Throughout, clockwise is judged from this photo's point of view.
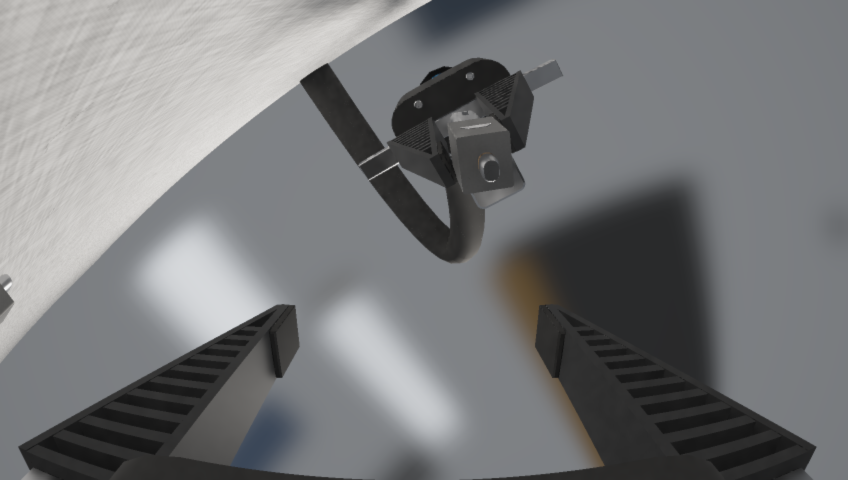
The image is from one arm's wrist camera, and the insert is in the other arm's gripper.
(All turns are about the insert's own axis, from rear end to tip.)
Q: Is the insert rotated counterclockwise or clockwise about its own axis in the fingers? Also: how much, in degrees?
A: 21.0° clockwise
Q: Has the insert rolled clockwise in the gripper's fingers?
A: yes
